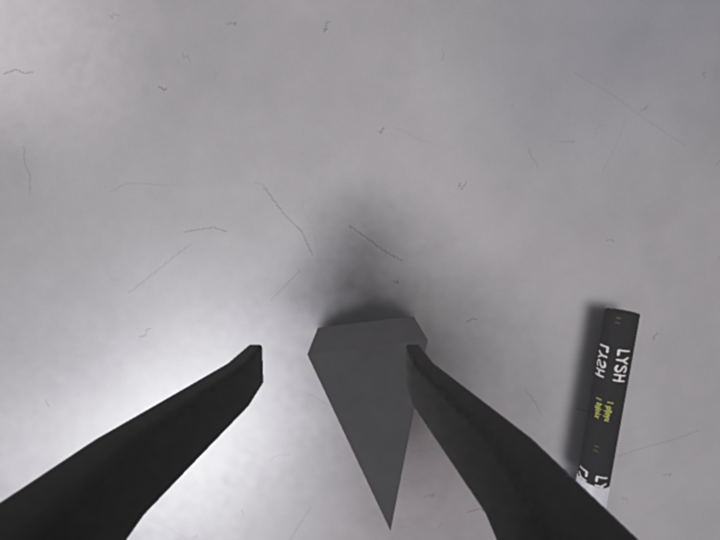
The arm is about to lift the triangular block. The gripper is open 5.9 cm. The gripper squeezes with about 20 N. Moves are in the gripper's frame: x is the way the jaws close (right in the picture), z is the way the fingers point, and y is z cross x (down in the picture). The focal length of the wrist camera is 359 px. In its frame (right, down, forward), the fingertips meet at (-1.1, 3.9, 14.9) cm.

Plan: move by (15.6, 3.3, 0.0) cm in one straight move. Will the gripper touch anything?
No.
